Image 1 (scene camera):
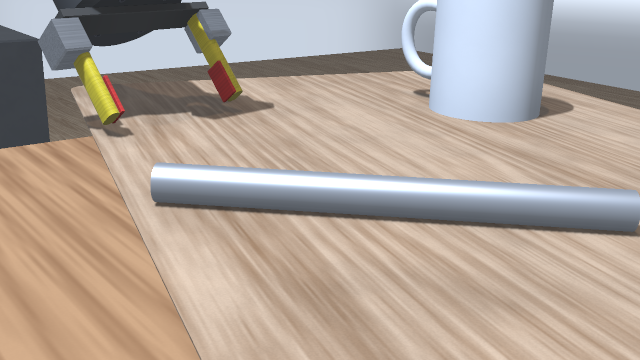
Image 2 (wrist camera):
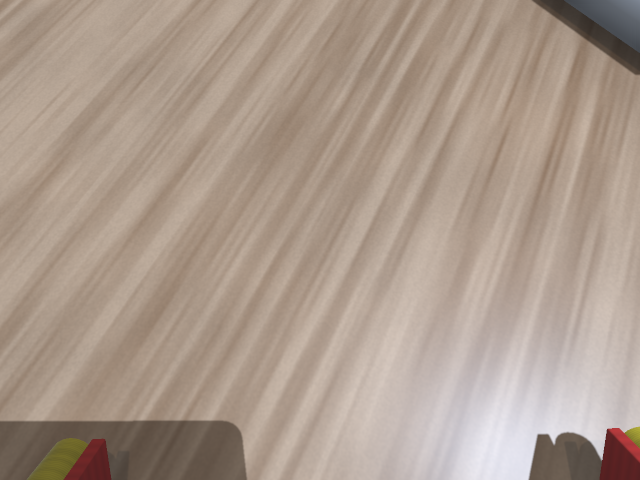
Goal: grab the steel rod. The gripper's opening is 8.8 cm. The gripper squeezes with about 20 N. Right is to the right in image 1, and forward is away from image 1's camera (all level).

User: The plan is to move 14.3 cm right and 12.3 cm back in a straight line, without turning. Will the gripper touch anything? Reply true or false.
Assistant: true
